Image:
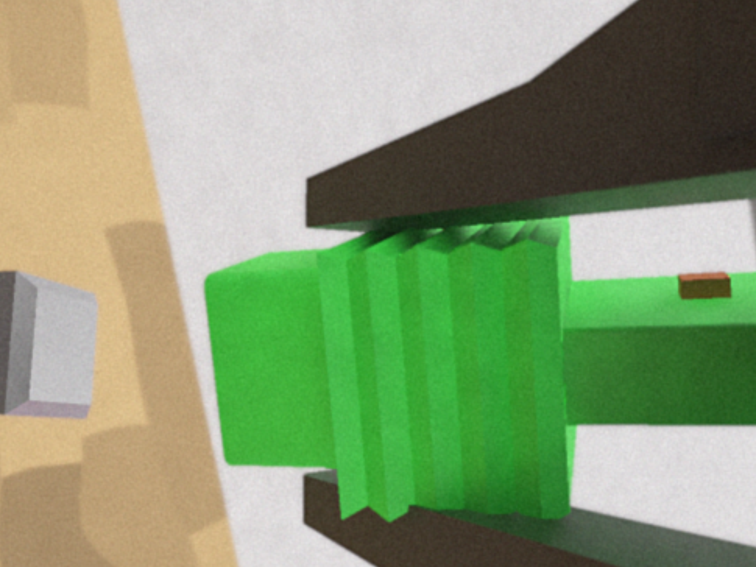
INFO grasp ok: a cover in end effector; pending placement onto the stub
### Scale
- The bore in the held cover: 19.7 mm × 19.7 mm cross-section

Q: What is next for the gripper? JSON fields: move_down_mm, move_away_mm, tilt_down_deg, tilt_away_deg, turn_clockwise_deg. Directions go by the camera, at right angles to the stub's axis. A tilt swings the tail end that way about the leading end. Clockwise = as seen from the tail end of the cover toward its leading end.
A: {"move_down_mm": -0.2, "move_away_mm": 0.1, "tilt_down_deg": 2, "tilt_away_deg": 0, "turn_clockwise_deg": 19}

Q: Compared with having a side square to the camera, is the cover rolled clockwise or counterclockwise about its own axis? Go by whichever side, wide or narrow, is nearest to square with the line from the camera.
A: Counterclockwise

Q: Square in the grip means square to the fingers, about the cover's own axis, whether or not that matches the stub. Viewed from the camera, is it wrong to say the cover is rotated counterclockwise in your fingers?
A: No

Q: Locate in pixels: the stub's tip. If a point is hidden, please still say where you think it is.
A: (65, 349)

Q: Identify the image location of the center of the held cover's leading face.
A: (249, 351)

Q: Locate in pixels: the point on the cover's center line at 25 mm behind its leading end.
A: (453, 346)

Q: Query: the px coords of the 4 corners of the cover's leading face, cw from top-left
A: (200, 275), (271, 250), (287, 412), (223, 470)

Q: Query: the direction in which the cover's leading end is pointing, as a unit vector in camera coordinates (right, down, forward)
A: [-0.93, 0.04, 0.36]

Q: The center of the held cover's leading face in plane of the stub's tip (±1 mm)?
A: No

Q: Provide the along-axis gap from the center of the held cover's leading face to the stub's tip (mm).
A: 26.7 mm

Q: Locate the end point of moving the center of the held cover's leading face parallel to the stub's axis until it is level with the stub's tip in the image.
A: (65, 350)

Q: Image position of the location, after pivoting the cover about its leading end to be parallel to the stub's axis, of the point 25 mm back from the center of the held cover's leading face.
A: (453, 353)

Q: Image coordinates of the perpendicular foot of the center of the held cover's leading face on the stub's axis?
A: (249, 350)
